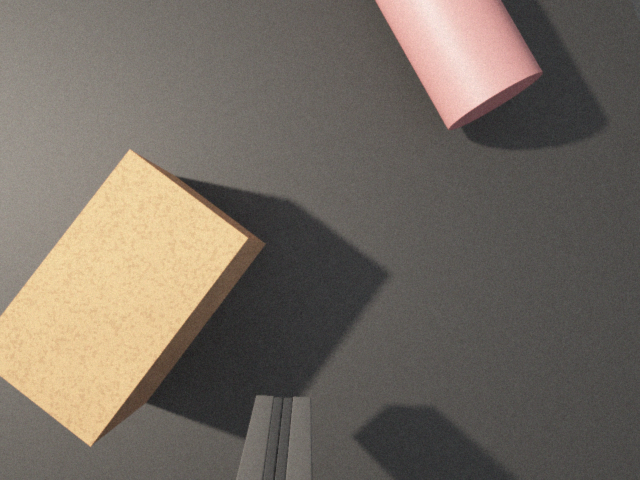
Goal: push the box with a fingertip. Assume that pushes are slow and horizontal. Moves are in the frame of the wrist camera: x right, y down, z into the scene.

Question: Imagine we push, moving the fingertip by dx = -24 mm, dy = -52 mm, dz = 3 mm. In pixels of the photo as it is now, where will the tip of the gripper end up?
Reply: (202, 237)

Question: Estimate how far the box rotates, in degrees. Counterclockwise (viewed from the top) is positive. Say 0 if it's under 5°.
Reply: 28
